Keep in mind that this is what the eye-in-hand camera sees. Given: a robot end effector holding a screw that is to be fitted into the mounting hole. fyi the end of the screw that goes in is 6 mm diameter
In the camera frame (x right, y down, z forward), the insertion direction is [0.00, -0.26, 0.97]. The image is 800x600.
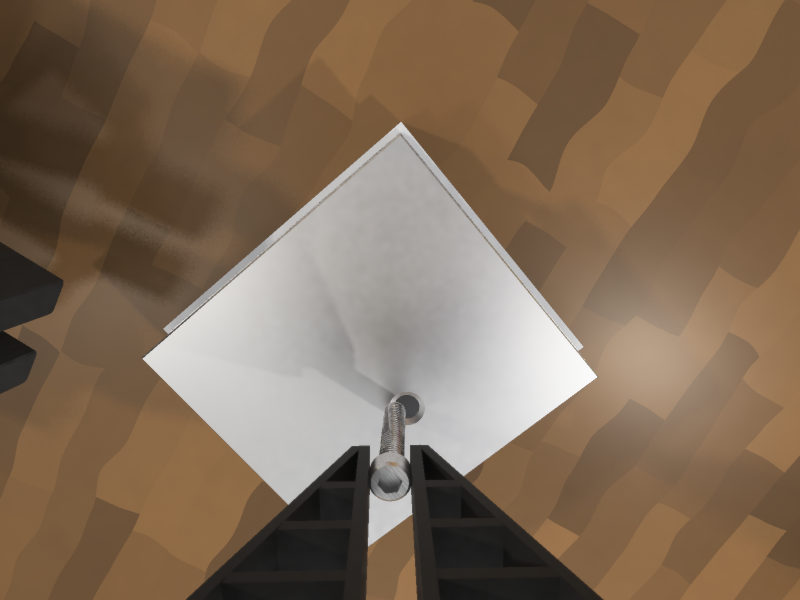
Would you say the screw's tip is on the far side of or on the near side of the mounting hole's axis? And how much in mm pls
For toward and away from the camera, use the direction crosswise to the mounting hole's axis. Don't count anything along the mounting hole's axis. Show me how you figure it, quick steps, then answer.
Tip at (394, 411), mounting hole at (406, 408)
Gap along the axis ≈ 3.2 mm
Pushed straight in, it lands at (394, 406)
Its miss has a component of 2.0 px to the near side
Scale that way ≈ 3.37 px/mm
Offset = 2.0 / 3.37 = 0.6 mm
=> near side, 0.6 mm
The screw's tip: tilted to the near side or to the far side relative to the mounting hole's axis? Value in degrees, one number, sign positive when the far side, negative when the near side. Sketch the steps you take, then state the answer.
Tip at (394, 411)
30 mm back along its center line: (391, 463)
If it were straight, that would be at (394, 467)
The difference has a component of 3.9 px to the near side
At about 4.0 px/mm, that's 3.9 / 4.0 = 1.0 mm
Its rear end leans asin(1.0 / 30) = 2° that way, so its tip points to the far side
=> 2
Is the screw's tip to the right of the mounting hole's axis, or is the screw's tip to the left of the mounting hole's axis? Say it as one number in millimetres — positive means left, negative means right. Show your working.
Tip at (394, 411), mounting hole at (406, 408)
Gap along the axis ≈ 3.2 mm
Pushed straight in, it lands at (394, 406)
Its miss has a component of 11.8 px left
Scale that way ≈ 3.64 px/mm
Offset = 11.8 / 3.64 = 3.2 mm
=> 3.2
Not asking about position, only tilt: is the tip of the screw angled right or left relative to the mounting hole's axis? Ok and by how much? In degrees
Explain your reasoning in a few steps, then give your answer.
Tip at (394, 411)
30 mm back along its center line: (391, 463)
If it were straight, that would be at (394, 467)
The difference has a component of 3.1 px left
At about 4.43 px/mm, that's 3.1 / 4.43 = 0.7 mm
Its rear end leans asin(0.7 / 30) = 1° that way, so its tip points right
=> right, 1 degree
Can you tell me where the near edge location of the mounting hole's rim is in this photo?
(406, 396)
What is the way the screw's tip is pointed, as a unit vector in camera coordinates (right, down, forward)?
[0.02, -0.23, 0.97]
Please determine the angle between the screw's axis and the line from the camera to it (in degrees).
23 degrees
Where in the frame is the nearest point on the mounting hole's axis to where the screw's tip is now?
(406, 413)
